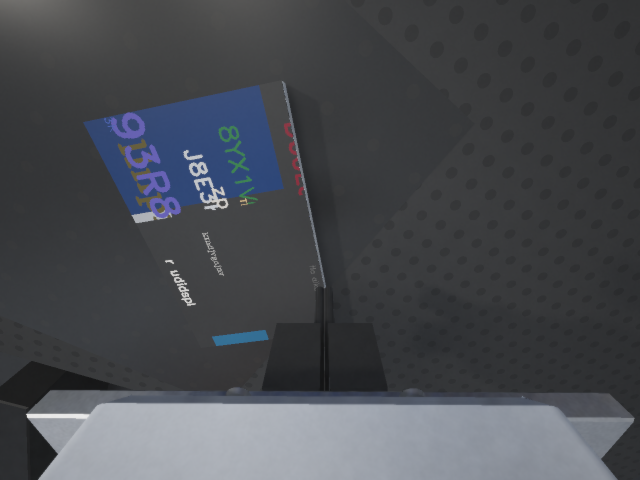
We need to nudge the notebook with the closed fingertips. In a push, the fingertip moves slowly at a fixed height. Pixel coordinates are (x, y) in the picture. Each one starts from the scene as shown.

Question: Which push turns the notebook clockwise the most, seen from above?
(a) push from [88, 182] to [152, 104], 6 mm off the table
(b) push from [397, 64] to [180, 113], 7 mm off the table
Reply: (a)
